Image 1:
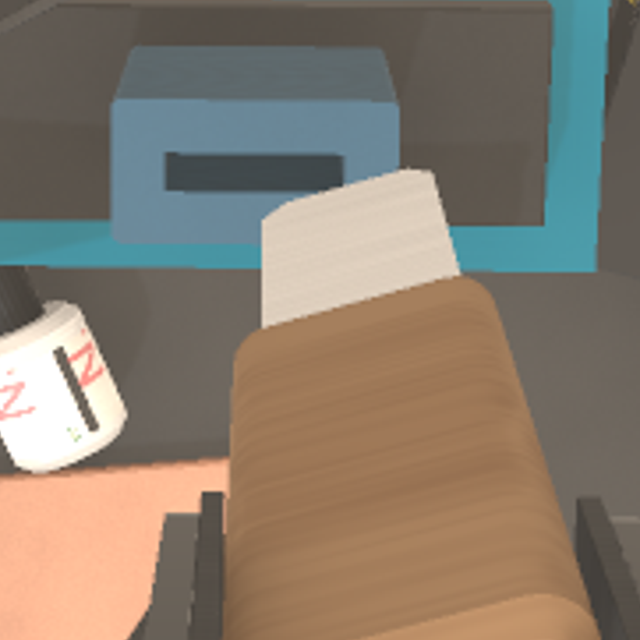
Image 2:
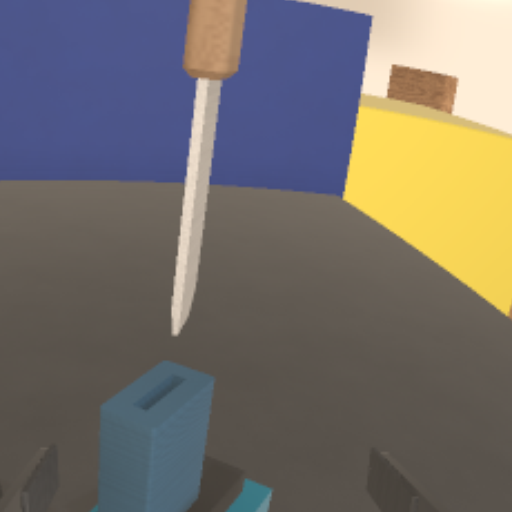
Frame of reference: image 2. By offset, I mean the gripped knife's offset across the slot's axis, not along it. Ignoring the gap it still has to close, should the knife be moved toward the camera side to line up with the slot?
Yes

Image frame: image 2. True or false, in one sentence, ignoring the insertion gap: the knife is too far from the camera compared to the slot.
True, it is too far from the camera.

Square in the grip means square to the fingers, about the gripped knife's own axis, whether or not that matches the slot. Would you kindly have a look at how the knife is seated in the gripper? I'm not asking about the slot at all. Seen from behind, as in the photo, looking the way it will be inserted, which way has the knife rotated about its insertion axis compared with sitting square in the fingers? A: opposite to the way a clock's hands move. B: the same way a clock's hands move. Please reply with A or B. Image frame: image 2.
A

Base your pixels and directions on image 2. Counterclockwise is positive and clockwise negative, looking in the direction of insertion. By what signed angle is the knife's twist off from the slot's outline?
+16.6°

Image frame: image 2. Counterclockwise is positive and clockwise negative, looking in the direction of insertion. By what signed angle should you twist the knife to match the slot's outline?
-16.6°

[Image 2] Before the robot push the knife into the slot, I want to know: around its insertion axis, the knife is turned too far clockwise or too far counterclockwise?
Too far counterclockwise

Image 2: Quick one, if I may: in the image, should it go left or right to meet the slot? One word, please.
left

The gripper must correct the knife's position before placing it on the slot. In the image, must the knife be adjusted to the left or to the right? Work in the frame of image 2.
To the left

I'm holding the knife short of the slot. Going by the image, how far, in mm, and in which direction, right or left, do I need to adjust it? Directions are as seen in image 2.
4 mm, left
